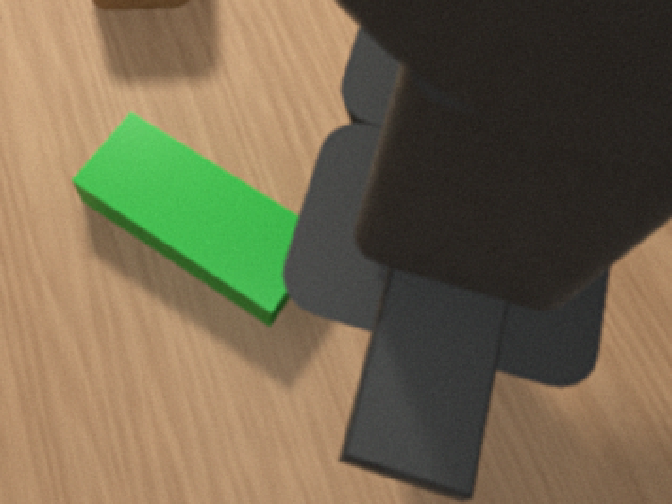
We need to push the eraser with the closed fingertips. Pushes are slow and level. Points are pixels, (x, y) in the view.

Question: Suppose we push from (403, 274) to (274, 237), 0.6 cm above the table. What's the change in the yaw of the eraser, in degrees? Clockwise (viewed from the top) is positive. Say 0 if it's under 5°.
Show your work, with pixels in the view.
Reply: In the view, it goes mostly left.
The center of mass is at (198, 216).
The push's line passes through the center of mass.
Pushing left, through the center of mass, slides it with almost no turn.
Answer: 0
